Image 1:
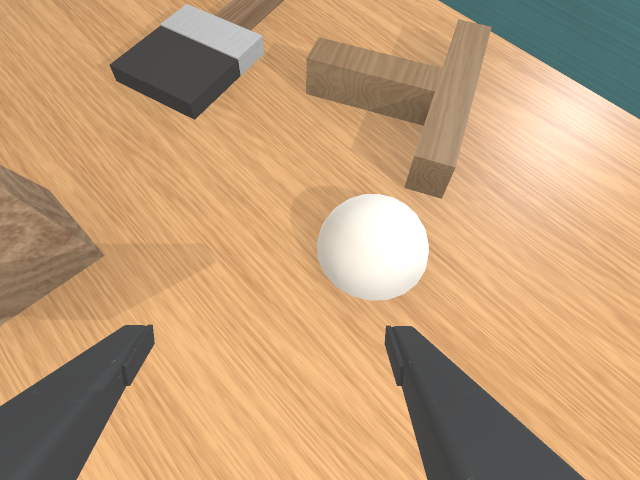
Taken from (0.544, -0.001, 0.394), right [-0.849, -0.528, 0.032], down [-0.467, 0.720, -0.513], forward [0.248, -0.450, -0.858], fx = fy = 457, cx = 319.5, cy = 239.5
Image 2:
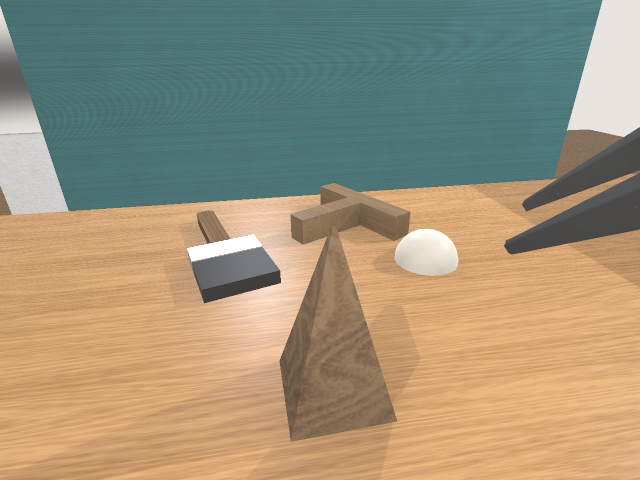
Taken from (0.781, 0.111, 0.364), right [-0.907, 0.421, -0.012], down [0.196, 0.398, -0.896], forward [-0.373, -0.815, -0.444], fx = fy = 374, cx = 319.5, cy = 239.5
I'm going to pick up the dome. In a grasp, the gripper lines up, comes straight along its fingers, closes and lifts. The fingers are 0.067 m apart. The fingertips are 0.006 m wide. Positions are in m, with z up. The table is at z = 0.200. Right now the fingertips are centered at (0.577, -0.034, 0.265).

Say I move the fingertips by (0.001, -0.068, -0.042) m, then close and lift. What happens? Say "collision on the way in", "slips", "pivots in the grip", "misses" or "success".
slips
